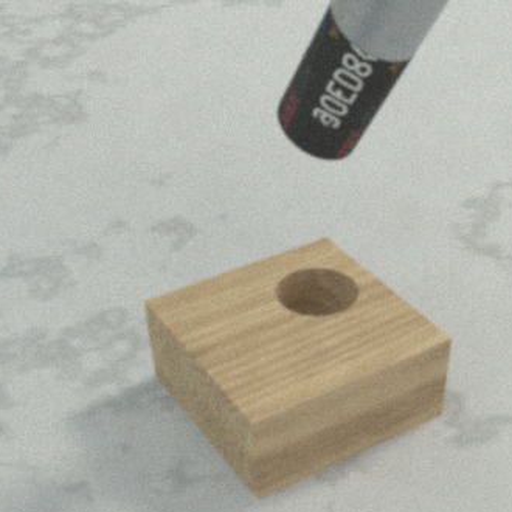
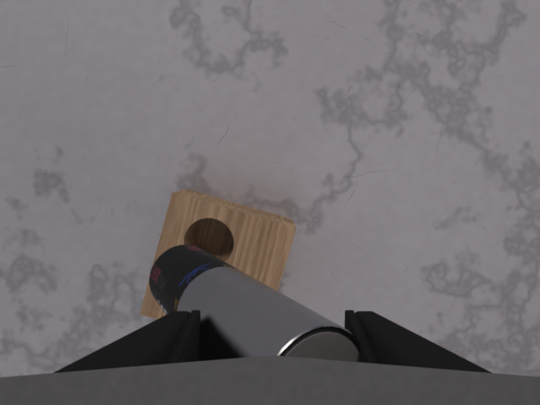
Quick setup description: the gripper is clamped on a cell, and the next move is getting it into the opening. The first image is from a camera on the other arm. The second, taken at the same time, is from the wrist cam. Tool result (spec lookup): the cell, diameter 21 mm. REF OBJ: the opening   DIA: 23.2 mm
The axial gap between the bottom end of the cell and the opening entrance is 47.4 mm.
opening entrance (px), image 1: [317, 291]
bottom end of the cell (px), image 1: [316, 126]
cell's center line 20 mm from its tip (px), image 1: [352, 64]
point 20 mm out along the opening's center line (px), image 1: [317, 227]
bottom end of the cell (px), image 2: [182, 276]
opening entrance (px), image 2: [208, 242]
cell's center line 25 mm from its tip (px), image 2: [209, 300]
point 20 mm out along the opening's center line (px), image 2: [199, 254]
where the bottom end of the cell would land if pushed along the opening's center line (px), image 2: [208, 242]
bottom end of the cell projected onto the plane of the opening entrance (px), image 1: [316, 291]
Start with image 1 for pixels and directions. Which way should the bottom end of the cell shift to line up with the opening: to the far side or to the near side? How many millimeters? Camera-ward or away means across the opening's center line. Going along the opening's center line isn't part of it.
0.0 mm
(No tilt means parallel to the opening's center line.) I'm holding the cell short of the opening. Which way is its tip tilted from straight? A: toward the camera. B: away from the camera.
B
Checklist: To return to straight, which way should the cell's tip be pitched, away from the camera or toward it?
The tip should be pitched 20° toward the camera.
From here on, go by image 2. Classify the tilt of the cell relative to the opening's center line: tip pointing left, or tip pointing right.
left
